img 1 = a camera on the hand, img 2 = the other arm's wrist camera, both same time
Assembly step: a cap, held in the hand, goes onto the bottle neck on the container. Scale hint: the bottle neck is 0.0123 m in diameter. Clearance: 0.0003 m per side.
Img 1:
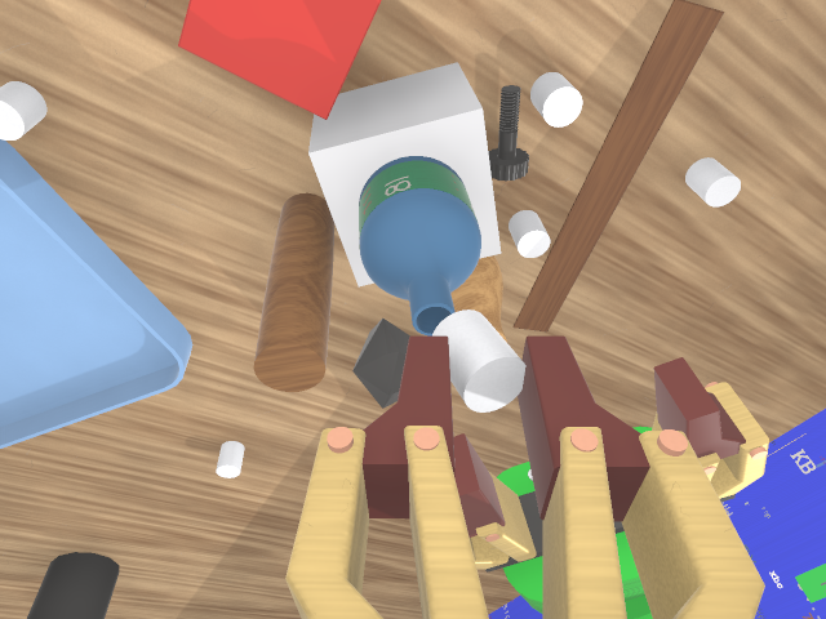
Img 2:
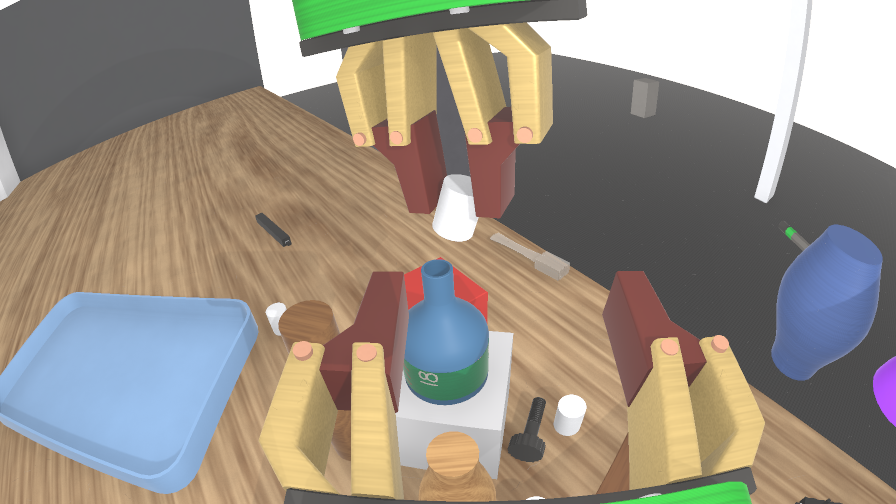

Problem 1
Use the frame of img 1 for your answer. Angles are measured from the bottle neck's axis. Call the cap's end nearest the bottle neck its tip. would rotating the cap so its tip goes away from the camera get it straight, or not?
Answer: no

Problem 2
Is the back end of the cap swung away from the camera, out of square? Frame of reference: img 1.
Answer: No

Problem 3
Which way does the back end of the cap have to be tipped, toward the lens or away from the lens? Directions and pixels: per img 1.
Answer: Away from the lens

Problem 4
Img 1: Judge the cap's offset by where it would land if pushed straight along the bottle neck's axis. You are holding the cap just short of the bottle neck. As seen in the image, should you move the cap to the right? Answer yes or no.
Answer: No

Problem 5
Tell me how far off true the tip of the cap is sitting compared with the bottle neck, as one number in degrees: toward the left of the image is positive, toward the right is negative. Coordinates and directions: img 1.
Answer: 16°

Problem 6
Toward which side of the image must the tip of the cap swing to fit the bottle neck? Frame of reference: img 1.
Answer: Right

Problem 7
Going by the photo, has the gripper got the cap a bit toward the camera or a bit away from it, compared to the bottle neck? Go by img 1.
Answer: A bit toward the camera, 6.3 mm.

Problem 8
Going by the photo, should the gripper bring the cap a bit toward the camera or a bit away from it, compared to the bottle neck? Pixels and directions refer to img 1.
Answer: A bit away from the camera, 6.3 mm.

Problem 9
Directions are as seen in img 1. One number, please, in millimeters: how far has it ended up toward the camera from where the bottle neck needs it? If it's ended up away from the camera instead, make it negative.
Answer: +6.3 mm
